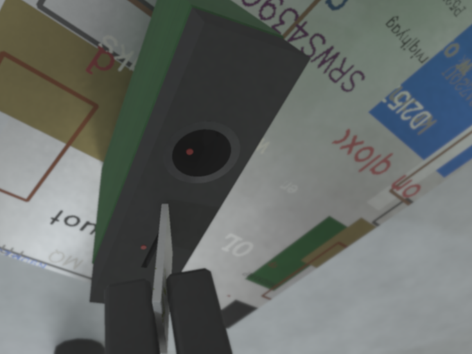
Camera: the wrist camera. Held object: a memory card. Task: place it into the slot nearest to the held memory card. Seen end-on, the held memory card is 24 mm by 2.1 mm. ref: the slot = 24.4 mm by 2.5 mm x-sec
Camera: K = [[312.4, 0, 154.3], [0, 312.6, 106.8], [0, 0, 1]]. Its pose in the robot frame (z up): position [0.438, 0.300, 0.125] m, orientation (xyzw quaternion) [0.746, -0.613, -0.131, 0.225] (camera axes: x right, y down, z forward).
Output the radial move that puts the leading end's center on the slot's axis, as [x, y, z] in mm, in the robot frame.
[-13.9, 1.6, 0.0]
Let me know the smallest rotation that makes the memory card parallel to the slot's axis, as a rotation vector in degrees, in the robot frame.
[10, 0, 0]
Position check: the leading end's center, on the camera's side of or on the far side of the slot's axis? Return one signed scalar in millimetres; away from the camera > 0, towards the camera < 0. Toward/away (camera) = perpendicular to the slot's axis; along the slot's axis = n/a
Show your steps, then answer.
Leading end at (167, 229), slot at (153, 248)
Gap along the axis ≈ 2.6 mm
Pushed straight in, it lands at (166, 223)
Its miss has a component of 23.2 px towards the camera
Scale that way ≈ 1.8 px/mm
Offset = 23.2 / 1.8 = 12.9 mm
So: -12.9
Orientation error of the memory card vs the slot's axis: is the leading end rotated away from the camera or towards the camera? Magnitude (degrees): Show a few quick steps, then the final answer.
If it were straight, the memory card would be seen about 52° from end-on
It's seen about 49° from end-on
Its rear end leans 52 - 49 = 3° towards the camera, so its leading end points away from the camera
So: 3° away
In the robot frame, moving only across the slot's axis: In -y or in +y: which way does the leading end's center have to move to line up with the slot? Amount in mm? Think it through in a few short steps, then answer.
Move right ≈ -5.6 mm, along [0.29, -0.96, 0.00]
Move away from the camera ≈ 12.9 mm, along [-0.96, -0.29, 0.00]
y: -5.6 × -0.96 + 12.9 × -0.29 = 1.6 mm
So: 1.6 mm +y
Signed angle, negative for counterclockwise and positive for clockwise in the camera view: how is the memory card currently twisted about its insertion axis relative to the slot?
-24°
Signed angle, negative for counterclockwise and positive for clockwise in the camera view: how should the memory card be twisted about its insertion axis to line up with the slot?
24°
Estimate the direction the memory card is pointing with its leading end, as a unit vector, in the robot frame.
[0.00, -0.18, -0.98]
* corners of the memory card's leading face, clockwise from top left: (161, 203), (168, 203), (172, 252), (166, 252)
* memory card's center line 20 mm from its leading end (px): (163, 284)
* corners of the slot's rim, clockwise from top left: (161, 226), (168, 227), (146, 268), (140, 267)
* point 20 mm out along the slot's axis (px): (158, 303)
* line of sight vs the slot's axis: 54°
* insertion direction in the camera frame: [-0.08, -0.50, 0.86]
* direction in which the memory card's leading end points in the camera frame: [0.09, -0.46, 0.88]
